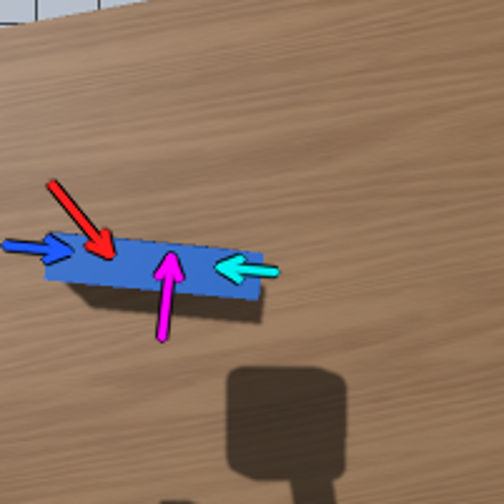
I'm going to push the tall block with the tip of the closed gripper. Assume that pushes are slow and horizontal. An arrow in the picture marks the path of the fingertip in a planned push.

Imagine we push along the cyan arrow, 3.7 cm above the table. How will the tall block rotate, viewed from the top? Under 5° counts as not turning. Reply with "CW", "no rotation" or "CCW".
no rotation

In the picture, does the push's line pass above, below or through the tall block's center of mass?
Through it

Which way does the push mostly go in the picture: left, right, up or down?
left
